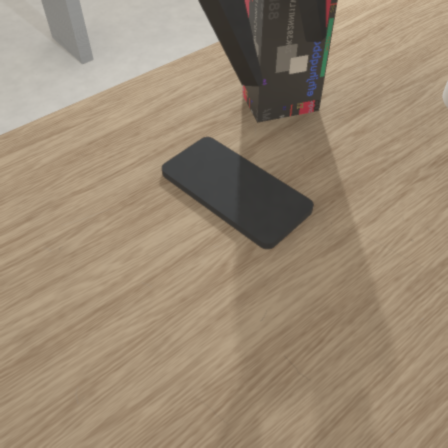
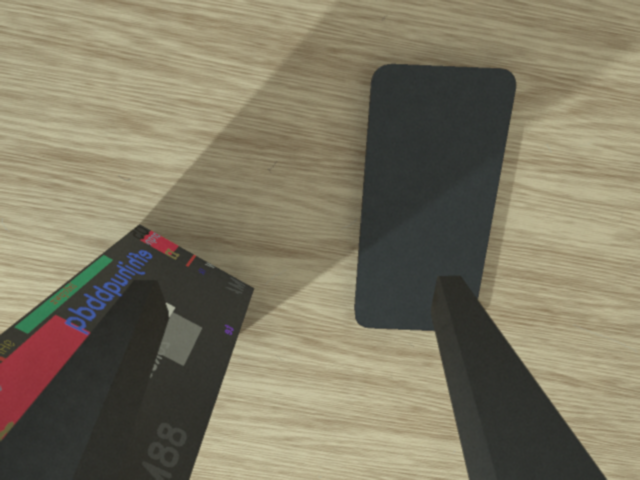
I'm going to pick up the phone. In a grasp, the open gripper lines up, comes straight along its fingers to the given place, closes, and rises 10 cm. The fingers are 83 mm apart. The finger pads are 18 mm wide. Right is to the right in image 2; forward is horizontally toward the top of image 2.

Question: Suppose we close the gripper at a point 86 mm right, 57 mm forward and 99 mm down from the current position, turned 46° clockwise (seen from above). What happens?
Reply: It slips out as the fingers close.
